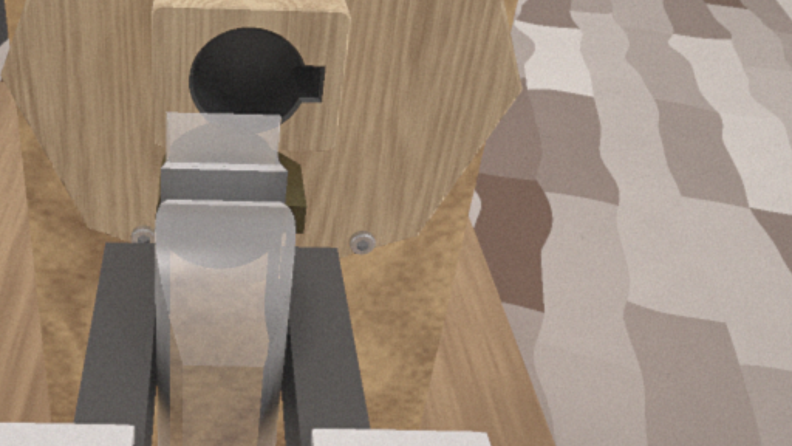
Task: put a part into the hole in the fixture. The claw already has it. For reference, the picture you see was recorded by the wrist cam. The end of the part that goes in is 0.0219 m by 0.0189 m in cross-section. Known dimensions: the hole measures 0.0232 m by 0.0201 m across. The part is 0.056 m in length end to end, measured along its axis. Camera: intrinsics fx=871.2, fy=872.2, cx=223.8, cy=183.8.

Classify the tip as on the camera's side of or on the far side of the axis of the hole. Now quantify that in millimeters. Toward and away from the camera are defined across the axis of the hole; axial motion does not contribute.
far side, 2.6 mm
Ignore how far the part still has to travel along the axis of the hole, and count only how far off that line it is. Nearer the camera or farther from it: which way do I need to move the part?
Nearer the camera.
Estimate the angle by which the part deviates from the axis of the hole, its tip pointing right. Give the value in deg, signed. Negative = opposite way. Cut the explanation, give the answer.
0
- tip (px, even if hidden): (220, 158)
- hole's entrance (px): (248, 82)
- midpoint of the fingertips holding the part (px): (220, 278)
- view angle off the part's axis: 32 deg
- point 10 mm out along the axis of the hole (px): (249, 109)
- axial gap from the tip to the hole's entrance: 21.5 mm
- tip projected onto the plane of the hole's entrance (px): (220, 96)
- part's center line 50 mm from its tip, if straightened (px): (220, 389)
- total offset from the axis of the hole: 5.8 mm
